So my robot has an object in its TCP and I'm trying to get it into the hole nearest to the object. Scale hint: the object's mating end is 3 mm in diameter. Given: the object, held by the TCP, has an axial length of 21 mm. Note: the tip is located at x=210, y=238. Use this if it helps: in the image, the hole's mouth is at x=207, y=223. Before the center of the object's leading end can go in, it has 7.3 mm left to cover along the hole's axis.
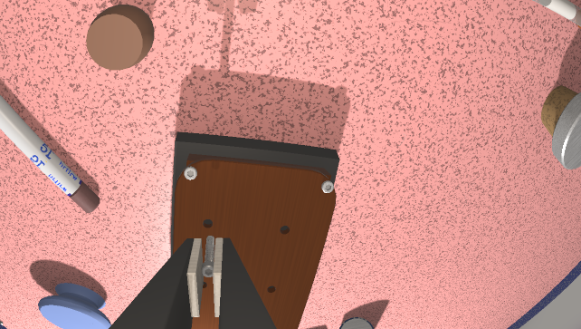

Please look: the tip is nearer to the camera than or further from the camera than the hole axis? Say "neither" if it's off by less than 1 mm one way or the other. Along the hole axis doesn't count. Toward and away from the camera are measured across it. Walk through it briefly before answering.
Tip at x=210, y=238, hole at x=207, y=223
Gap along the axis ≈ 7.3 mm
Pushed straight in, it lands at x=211, y=229
Its miss has a component of 5.2 px further from the camera
Scale that way ≈ 2.26 px/mm
Offset = 5.2 / 2.26 = 2.3 mm
So: further
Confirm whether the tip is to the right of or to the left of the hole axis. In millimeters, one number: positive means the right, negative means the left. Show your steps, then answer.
Tip at x=210, y=238, hole at x=207, y=223
Gap along the axis ≈ 7.3 mm
Pushed straight in, it lands at x=211, y=229
Its miss has a component of 3.7 px to the right
Scale that way ≈ 2.58 px/mm
Offset = 3.7 / 2.58 = 1.4 mm
So: 1.4
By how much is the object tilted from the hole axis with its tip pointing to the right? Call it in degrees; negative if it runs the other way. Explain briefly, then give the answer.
Tip at x=210, y=238
20 mm back along its center line: x=208, y=271
If it were straight, that would be at x=208, y=271
The difference has a component of 0.0 px to the left
At about 3.18 px/mm, that's 0.0 / 3.18 = 0.0 mm
Its tail end leans asin(0.0 / 20) = 0° that way
So: 0
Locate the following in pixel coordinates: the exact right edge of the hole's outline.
x=212, y=224
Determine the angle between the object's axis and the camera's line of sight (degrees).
31°
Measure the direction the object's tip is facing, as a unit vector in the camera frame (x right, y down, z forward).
[-0.03, -0.41, 0.91]
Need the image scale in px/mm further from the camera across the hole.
2.3
